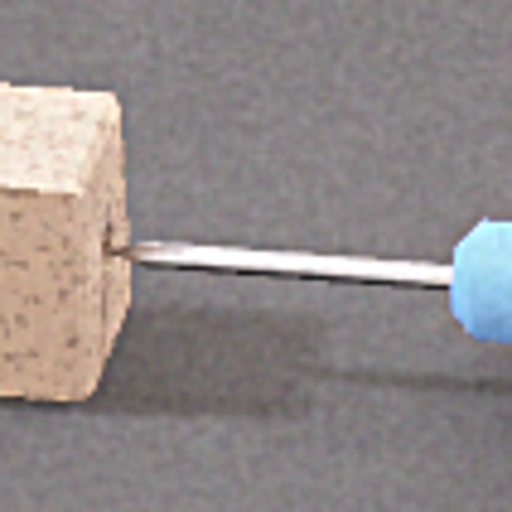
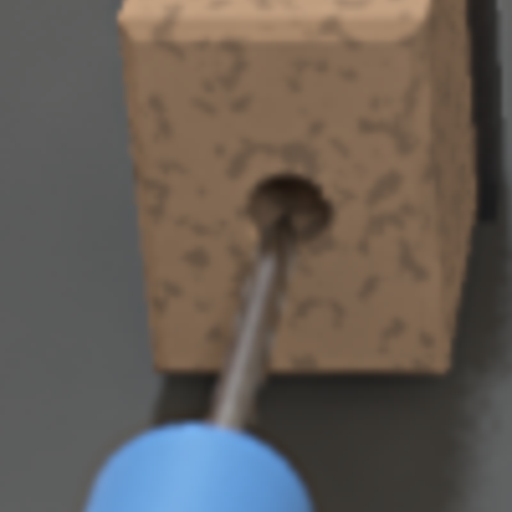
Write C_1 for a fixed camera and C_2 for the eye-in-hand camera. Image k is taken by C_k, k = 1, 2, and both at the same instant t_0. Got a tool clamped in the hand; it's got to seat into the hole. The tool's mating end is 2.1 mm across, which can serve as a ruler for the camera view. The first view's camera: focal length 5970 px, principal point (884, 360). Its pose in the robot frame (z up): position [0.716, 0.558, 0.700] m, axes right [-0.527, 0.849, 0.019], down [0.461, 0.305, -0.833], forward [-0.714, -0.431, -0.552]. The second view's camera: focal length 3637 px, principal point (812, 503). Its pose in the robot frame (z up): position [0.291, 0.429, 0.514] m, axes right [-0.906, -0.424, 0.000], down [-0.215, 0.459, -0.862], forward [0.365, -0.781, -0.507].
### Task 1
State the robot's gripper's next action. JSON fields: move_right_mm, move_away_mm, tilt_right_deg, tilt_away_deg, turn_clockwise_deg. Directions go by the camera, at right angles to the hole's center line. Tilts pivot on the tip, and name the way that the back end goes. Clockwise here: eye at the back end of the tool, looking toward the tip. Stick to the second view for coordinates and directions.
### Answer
{"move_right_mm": 0.1, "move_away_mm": 0.0, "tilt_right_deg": 0, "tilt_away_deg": 0, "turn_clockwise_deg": 0}
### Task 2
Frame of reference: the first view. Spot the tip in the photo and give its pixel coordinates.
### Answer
(109, 251)
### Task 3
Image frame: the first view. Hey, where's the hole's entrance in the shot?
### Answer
(107, 250)
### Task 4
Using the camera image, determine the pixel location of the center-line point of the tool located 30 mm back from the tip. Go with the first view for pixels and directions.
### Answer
(462, 278)
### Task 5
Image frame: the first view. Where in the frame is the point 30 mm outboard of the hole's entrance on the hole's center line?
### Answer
(461, 279)
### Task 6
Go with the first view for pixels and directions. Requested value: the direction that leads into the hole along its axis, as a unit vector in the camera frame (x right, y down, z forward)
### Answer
[-0.99, -0.08, 0.09]
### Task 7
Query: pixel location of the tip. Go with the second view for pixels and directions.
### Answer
(286, 215)
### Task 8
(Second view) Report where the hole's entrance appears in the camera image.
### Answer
(288, 214)
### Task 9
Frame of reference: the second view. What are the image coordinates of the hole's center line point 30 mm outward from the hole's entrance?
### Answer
(207, 504)
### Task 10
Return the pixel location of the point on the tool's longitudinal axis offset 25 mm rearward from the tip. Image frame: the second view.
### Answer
(221, 450)
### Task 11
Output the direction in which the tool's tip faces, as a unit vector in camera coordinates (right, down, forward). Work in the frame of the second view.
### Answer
[0.00, -0.51, 0.86]
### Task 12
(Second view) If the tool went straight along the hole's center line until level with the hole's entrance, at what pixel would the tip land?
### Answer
(286, 214)
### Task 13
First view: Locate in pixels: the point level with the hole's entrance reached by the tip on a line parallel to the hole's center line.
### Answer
(107, 251)
